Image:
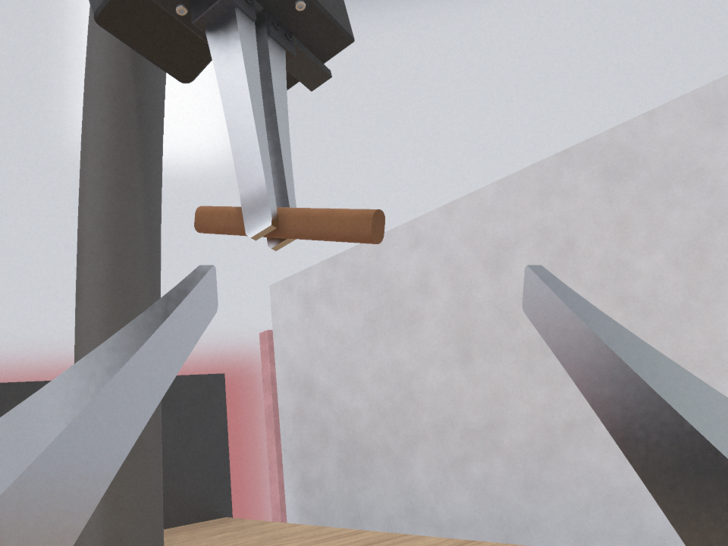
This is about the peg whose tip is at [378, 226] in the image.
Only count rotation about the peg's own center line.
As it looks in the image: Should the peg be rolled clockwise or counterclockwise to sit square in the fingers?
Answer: clockwise
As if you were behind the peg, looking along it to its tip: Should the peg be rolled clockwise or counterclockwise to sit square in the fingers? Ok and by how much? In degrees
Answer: 16 degrees counterclockwise
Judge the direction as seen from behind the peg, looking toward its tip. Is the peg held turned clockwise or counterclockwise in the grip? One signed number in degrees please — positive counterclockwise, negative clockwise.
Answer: -16
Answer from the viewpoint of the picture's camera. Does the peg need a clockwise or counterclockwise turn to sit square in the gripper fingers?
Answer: clockwise
